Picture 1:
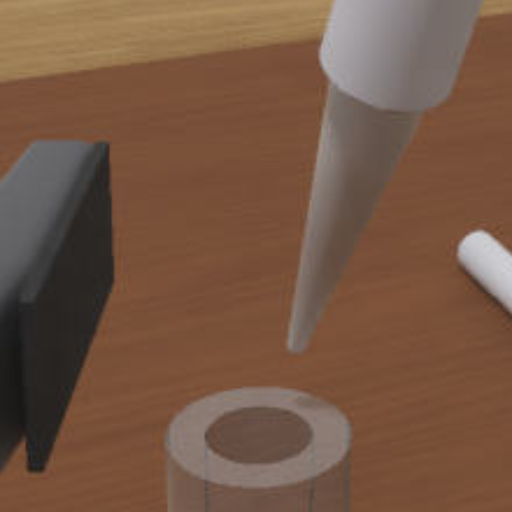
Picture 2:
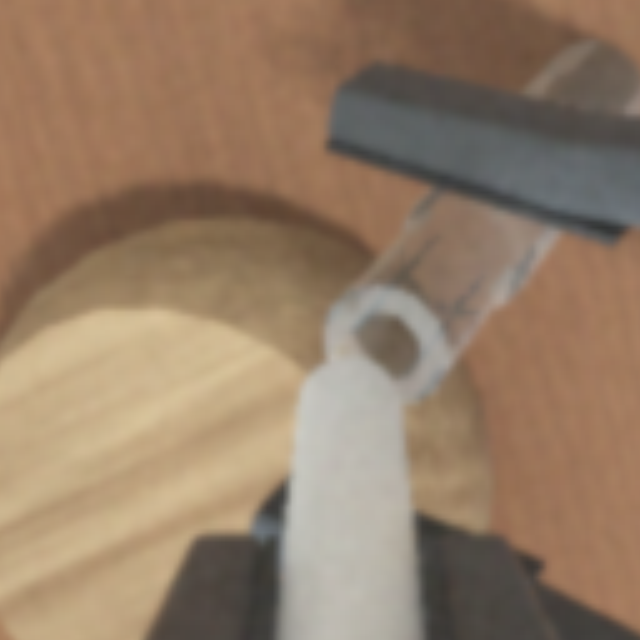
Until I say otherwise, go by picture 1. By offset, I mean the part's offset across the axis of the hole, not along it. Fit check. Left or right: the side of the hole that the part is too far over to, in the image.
Right

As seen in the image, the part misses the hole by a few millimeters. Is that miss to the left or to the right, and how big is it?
To the right, 3.1 mm

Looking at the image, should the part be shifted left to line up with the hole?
Yes

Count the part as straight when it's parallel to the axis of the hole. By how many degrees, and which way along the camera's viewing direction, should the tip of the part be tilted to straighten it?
17° toward the camera

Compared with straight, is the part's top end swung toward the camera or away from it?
The top end is swung toward the camera.

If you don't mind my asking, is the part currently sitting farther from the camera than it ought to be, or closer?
farther

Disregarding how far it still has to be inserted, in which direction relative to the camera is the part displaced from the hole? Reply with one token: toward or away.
away

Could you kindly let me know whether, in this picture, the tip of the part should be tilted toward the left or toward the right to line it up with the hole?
The tip should be tilted toward the right.

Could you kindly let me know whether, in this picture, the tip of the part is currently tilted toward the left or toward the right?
The tip is tilted toward the left.
